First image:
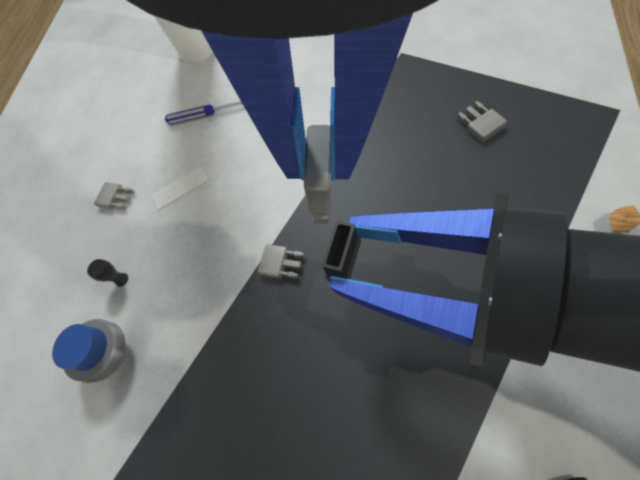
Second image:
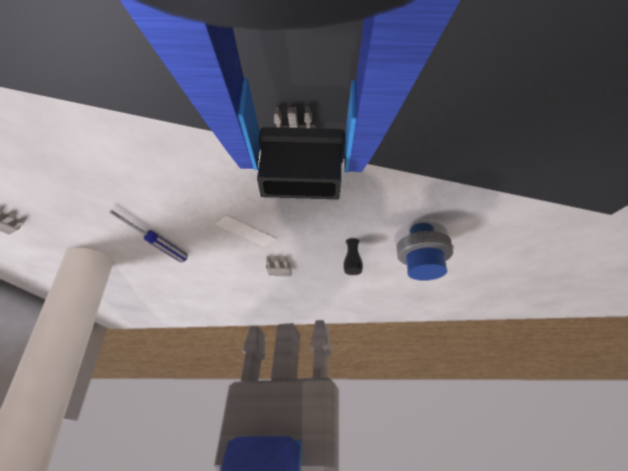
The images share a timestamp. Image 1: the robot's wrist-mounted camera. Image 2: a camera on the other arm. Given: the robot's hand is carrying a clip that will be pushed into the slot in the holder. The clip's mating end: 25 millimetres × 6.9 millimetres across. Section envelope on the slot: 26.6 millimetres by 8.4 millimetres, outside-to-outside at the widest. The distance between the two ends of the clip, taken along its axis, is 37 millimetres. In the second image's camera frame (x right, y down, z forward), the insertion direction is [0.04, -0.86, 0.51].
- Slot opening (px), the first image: (338, 244)
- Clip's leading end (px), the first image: (321, 201)
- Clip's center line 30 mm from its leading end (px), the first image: (318, 164)
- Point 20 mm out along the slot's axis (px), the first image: (332, 230)
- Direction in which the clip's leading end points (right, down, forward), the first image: [0.04, 0.37, 0.93]
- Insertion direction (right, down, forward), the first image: [0.19, 0.40, 0.90]
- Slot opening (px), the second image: (299, 188)
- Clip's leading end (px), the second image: (289, 327)
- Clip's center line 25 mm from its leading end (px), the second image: (280, 419)
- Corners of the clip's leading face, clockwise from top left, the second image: (249, 325), (323, 319), (328, 330), (257, 335)
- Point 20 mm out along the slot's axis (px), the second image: (296, 235)
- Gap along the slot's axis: 51.8 mm
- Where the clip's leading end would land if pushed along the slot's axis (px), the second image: (299, 188)
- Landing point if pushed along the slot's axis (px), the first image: (338, 244)
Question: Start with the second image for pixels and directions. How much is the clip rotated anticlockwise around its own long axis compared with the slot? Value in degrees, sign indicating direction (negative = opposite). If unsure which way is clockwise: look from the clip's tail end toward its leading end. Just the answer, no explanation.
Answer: 15
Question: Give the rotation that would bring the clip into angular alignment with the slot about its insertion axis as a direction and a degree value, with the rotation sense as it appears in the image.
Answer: clockwise 15 deg
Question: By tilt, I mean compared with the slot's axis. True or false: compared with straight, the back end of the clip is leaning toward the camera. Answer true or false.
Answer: true
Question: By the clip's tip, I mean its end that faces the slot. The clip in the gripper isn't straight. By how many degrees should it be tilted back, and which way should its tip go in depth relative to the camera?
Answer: 9°, tip toward the camera
